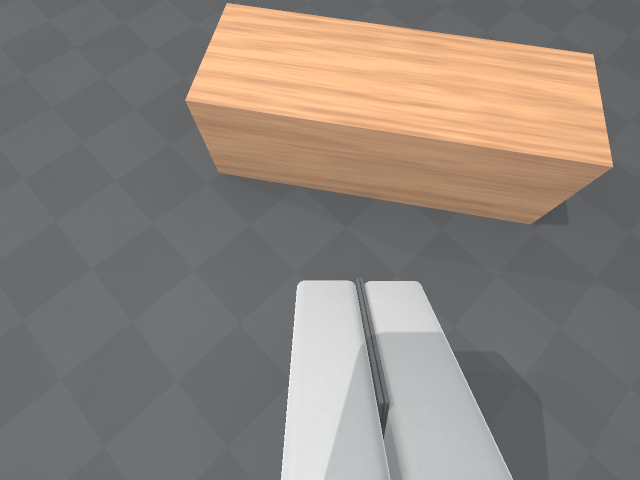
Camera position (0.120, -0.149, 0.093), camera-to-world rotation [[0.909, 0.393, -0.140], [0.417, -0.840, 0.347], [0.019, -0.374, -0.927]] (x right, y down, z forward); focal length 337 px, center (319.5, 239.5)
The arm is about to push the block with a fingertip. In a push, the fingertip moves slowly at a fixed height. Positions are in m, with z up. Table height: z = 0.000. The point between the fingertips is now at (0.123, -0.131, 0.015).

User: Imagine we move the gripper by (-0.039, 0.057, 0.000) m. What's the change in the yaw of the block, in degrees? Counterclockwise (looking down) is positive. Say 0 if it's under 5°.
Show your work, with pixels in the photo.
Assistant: The push goes from (357, 305) to (310, 84).
In the photo, it goes mostly up.
The center of mass is at (386, 119).
The push's line passes left of the center of mass.
Pushing up, left of the center of mass, turns it clockwise.
Answer: -33
